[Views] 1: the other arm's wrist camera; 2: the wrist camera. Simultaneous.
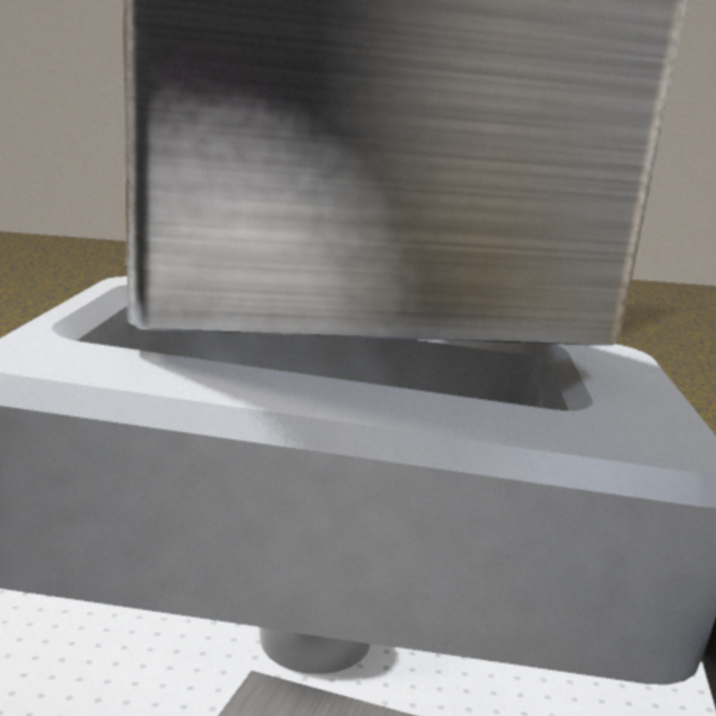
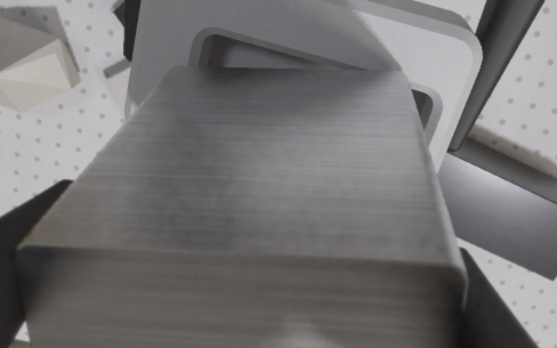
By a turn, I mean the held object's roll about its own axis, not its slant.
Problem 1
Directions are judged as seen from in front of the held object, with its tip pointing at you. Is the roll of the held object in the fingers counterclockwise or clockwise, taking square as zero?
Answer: Clockwise
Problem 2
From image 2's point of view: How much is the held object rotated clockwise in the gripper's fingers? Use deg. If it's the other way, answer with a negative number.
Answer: -8
